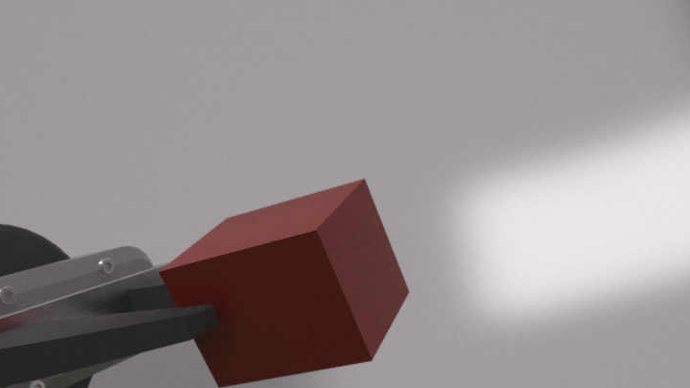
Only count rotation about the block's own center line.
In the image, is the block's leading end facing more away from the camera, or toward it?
Toward
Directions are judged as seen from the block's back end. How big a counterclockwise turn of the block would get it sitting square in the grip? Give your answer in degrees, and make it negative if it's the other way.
+14
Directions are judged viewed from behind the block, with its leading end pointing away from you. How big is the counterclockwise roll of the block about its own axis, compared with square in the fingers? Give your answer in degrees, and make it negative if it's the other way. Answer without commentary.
-14
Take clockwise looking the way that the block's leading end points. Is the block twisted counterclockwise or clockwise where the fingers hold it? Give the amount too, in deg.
Clockwise, 14°
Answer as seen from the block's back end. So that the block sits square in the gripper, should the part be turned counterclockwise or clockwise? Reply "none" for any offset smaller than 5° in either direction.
Counterclockwise
